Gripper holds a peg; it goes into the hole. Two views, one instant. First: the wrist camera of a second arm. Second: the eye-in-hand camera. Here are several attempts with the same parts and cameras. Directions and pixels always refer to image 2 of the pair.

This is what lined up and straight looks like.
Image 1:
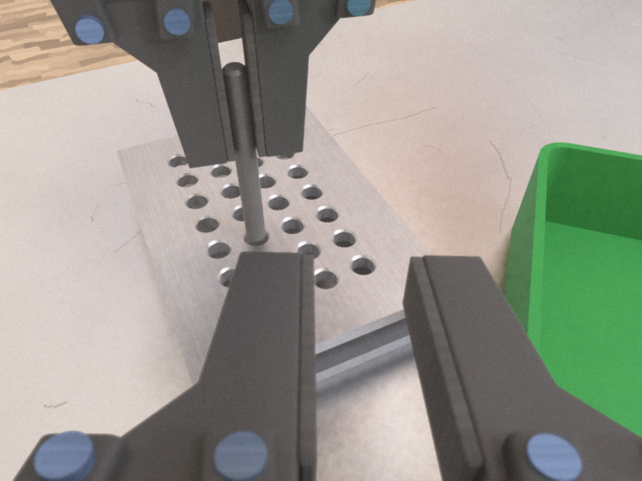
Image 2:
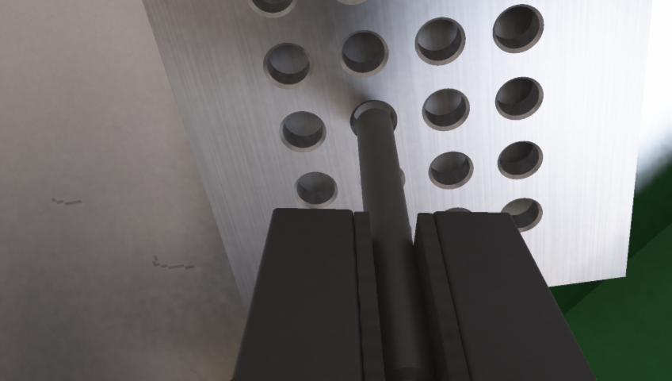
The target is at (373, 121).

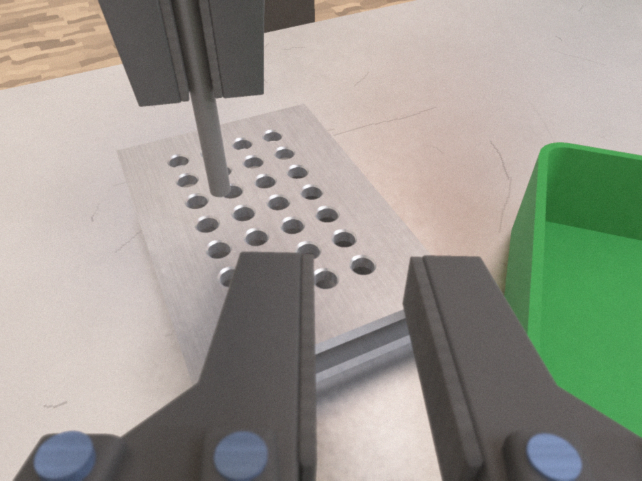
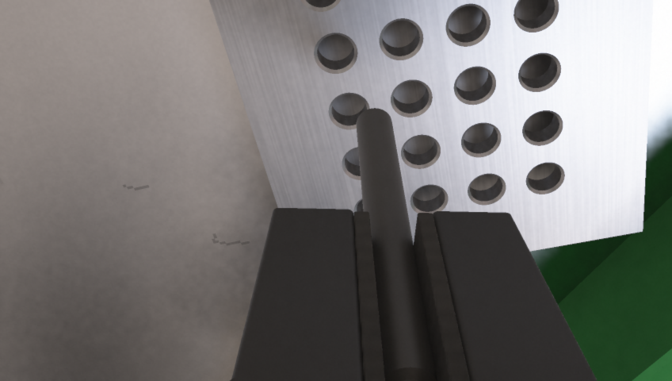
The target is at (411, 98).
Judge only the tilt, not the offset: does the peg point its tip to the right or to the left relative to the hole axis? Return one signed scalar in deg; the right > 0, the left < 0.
0
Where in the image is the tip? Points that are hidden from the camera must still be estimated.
(373, 121)
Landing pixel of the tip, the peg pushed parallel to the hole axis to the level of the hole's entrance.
(368, 79)

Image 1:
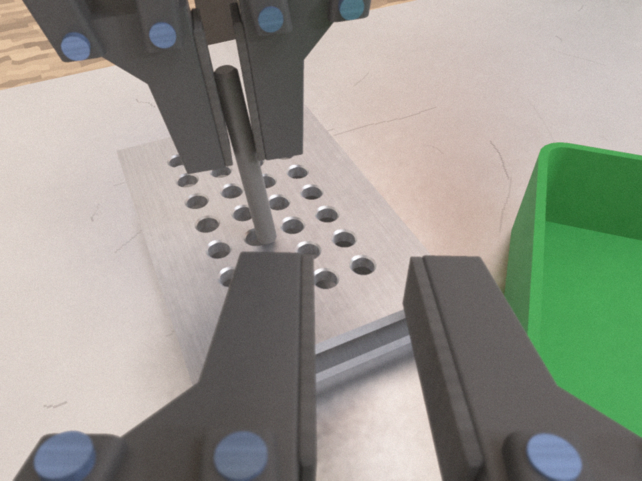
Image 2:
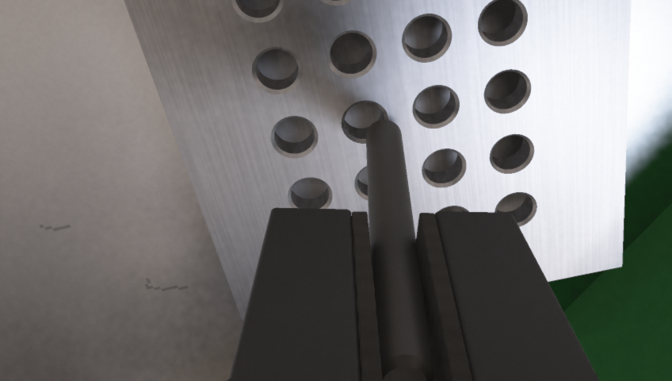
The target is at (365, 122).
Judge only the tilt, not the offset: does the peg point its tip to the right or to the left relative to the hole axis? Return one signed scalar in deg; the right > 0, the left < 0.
5
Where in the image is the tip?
(383, 133)
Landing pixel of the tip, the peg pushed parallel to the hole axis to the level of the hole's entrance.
(383, 132)

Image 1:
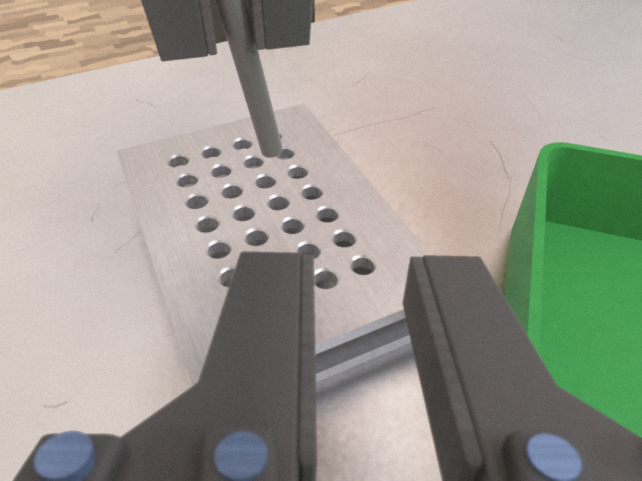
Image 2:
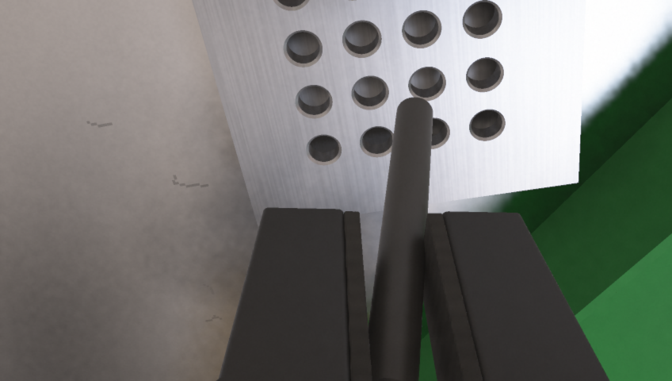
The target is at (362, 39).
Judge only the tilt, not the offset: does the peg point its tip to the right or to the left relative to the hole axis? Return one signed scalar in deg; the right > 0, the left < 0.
10
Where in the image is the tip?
(415, 110)
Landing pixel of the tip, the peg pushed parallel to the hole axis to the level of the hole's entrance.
(398, 39)

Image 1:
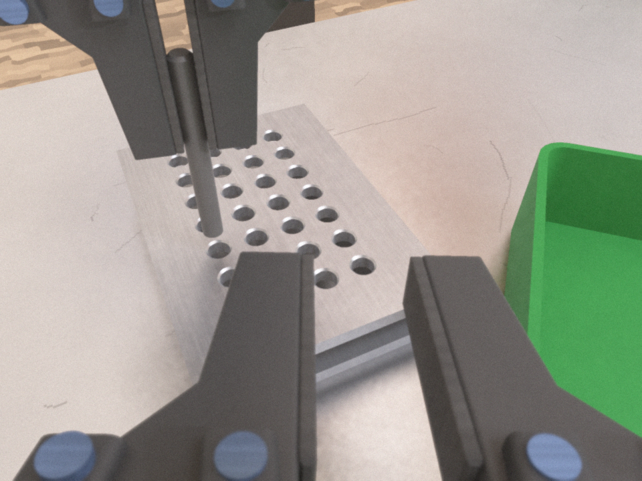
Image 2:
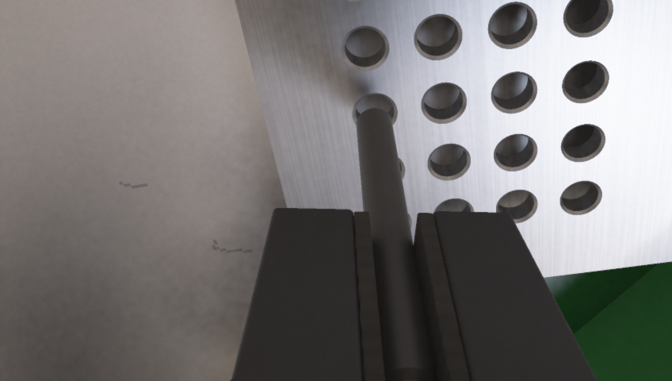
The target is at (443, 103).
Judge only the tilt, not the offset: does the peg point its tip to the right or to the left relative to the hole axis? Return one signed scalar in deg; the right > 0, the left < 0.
-1
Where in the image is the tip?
(373, 121)
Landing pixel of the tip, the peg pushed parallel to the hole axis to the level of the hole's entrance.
(372, 106)

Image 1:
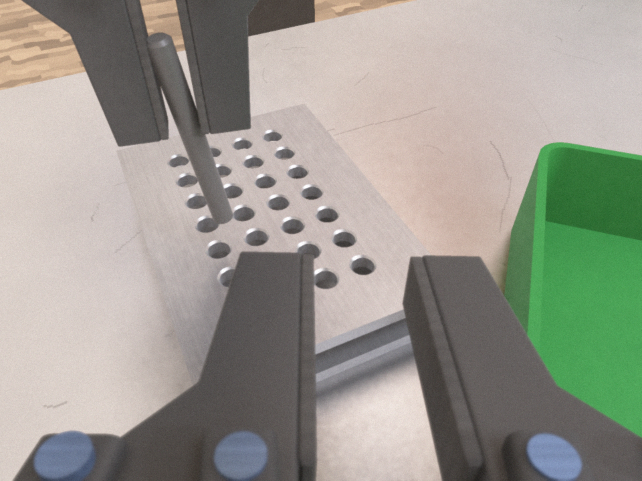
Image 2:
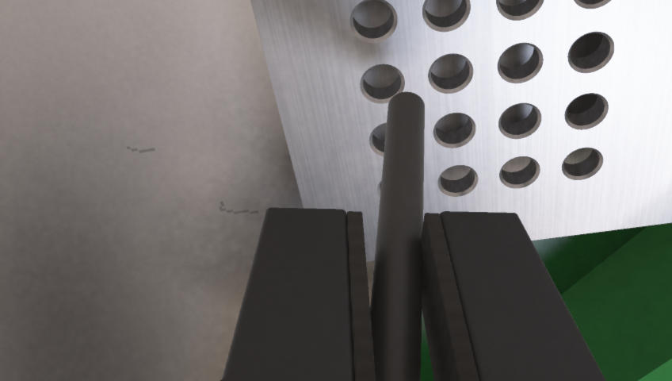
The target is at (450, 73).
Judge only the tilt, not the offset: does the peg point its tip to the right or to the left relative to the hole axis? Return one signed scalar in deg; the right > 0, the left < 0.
7
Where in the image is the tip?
(406, 104)
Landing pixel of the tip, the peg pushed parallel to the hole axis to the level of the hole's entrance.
(401, 74)
